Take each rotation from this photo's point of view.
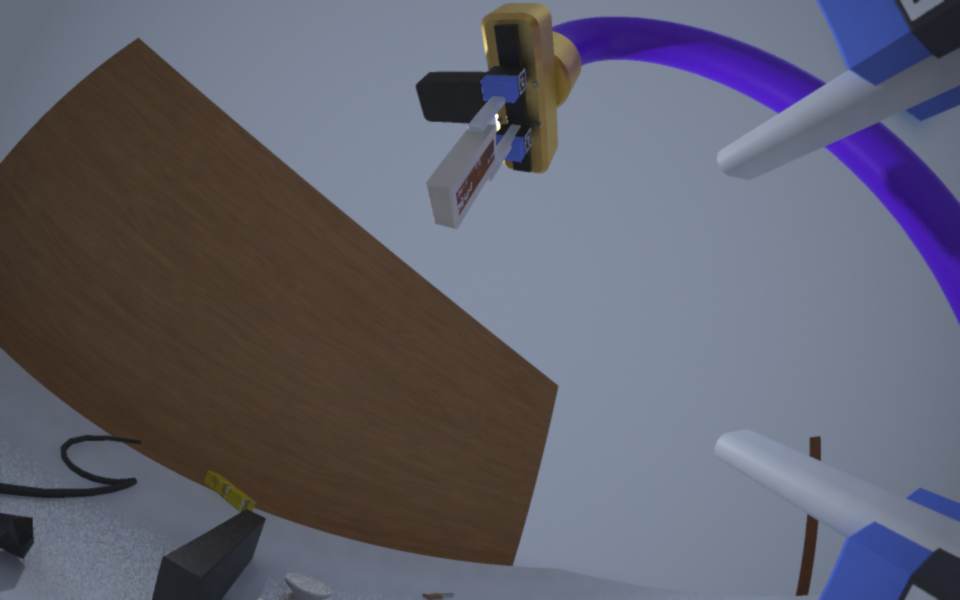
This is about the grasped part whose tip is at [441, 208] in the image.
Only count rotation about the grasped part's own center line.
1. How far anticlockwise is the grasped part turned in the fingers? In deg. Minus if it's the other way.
-6

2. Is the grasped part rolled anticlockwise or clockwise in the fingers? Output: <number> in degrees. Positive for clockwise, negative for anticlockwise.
+6
